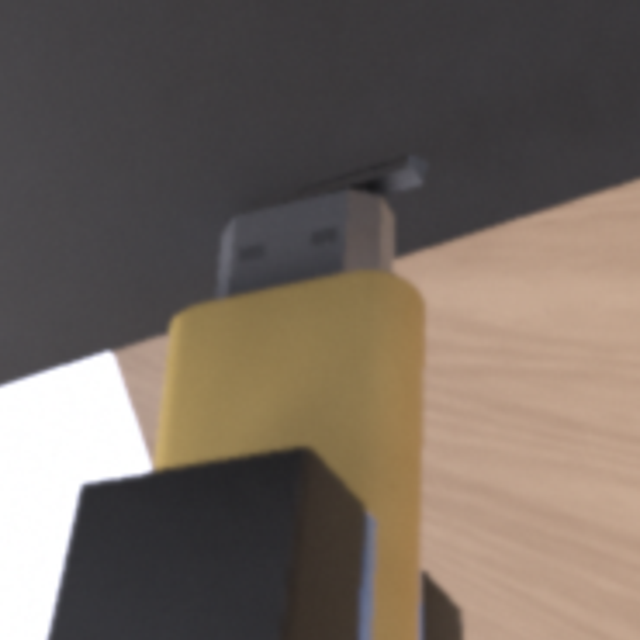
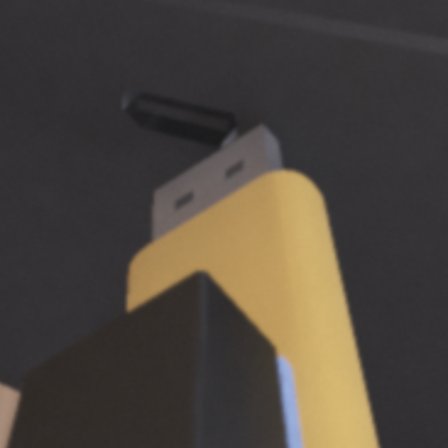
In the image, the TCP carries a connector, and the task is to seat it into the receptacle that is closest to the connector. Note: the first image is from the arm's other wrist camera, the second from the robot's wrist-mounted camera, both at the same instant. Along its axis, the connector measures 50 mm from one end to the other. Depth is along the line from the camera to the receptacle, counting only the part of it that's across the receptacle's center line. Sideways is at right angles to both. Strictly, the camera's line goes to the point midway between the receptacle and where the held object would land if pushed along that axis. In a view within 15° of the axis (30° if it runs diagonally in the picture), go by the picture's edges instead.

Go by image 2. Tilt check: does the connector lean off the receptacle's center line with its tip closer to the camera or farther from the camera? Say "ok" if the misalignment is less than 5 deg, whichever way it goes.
Farther

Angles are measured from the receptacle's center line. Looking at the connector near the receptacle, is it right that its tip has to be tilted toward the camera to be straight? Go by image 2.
Yes

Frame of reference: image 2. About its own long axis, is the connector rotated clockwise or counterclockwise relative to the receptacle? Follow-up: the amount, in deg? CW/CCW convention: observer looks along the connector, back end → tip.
Counterclockwise, 31 deg

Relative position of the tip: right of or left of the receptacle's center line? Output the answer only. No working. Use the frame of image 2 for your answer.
Right

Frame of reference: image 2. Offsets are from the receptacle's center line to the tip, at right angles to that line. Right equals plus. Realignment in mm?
-7 mm

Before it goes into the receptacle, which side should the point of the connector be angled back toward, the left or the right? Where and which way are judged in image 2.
It should be angled back toward the right.

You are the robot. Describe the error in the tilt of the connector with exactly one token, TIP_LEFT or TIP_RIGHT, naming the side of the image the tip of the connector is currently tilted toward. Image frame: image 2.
TIP_LEFT
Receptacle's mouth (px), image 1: (353, 188)
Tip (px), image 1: (303, 217)
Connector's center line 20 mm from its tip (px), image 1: (287, 438)
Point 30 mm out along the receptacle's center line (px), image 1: (520, 492)
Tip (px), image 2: (220, 171)
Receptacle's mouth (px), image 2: (177, 119)
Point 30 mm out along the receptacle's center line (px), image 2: (4, 324)
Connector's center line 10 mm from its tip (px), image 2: (225, 243)
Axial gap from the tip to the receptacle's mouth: 3 mm
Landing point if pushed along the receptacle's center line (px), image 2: (232, 154)
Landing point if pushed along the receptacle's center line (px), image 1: (287, 188)

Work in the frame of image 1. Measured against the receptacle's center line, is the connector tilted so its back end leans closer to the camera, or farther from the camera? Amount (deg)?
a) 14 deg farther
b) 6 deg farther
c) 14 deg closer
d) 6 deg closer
c

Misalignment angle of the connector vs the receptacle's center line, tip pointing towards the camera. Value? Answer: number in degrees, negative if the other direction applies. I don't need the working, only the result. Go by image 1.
-14
